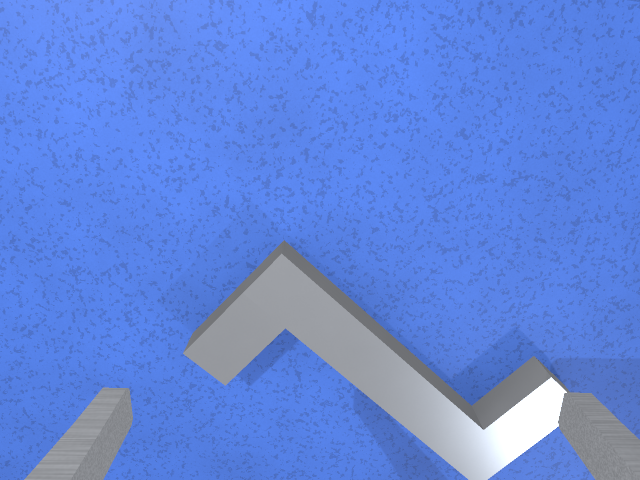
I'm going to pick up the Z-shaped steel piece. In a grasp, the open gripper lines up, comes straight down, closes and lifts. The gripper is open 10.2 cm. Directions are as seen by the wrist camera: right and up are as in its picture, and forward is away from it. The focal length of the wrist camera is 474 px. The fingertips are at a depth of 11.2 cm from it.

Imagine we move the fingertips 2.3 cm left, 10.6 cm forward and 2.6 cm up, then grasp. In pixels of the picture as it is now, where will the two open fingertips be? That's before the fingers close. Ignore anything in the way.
[172, 267] and [394, 271]

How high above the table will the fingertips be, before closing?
1.4 cm

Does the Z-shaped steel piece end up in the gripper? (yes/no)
no

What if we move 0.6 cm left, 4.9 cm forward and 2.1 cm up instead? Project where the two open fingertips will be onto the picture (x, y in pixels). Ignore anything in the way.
[170, 290] and [469, 295]

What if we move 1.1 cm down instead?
[131, 450] and [560, 453]

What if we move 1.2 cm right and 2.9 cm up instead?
[181, 280] and [610, 287]

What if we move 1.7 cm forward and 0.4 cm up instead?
[156, 367] and [529, 371]
